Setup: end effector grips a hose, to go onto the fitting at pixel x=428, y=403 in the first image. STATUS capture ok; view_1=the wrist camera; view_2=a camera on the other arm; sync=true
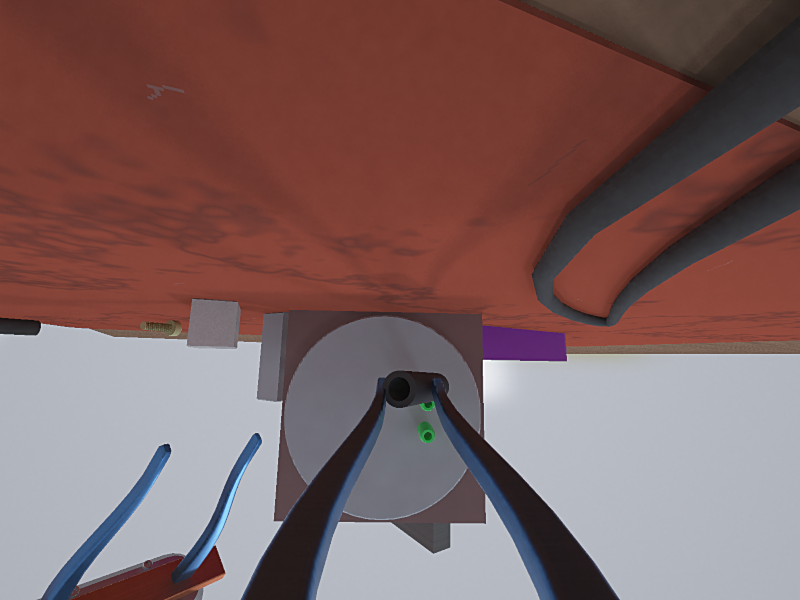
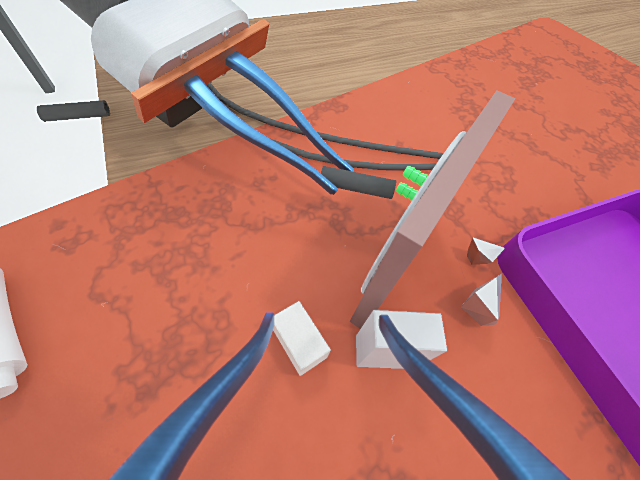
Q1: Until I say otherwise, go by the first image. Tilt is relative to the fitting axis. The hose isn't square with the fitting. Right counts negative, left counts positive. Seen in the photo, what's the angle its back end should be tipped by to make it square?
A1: -22°
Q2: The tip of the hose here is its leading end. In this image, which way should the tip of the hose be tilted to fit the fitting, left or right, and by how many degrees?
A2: Left, 22 degrees
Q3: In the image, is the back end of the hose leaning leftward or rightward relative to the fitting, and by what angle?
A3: Leftward, 22°
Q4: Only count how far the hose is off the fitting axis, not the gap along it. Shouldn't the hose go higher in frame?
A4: No
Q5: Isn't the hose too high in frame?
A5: Yes
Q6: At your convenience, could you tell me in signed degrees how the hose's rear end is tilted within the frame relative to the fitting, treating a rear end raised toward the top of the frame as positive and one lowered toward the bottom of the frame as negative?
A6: +3°
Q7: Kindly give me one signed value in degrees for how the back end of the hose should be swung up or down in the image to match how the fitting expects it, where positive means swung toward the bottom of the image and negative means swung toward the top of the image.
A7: +3°
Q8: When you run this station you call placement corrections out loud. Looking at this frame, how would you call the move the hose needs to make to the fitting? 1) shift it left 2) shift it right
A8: 1
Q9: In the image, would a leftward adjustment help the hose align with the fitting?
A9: Yes
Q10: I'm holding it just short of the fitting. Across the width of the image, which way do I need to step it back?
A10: To the left.
